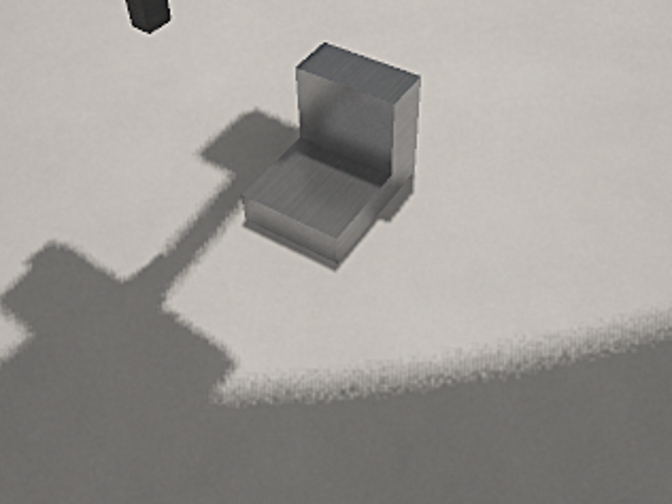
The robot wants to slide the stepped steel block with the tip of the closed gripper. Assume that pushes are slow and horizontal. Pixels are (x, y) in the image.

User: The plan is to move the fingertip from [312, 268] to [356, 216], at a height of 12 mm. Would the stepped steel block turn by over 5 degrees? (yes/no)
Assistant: yes
